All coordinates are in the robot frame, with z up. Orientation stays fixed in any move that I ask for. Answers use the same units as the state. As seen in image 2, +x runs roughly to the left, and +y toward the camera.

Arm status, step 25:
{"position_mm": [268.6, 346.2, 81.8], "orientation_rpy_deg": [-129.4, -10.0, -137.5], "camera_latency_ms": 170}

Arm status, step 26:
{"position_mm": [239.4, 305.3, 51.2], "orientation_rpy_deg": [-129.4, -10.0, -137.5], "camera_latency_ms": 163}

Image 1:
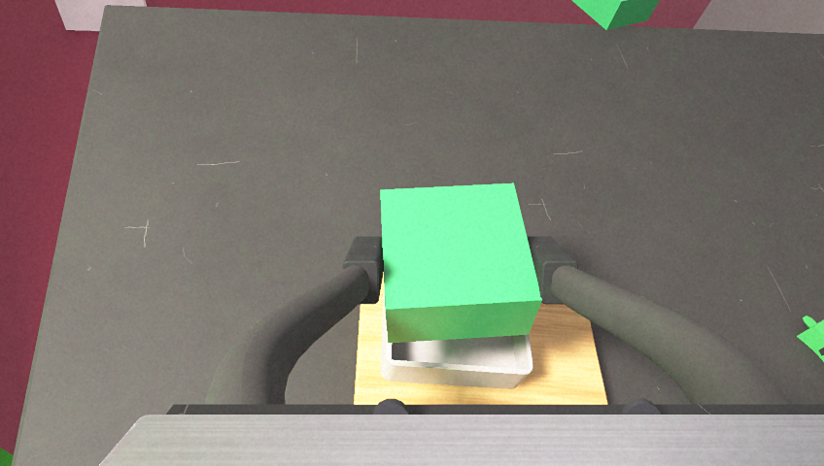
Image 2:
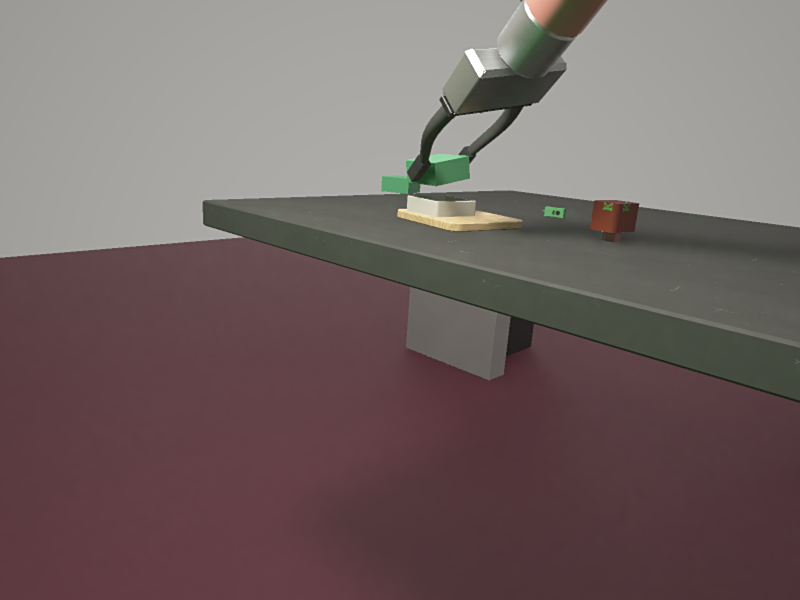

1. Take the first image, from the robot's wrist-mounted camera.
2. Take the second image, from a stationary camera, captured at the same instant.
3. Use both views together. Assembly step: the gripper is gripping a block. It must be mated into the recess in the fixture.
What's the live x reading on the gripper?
239.4
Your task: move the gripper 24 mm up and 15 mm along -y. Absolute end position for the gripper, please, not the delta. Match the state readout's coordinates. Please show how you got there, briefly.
Now at [239.4, 305.3, 51.2]
Move by [0.0, -15.0, 24.0]
x: 239.4 + 0.0 = 239.4
y: 305.3 - 15.0 = 290.3
z: 51.2 + 24.0 = 75.2
=> [239.4, 290.3, 75.2]
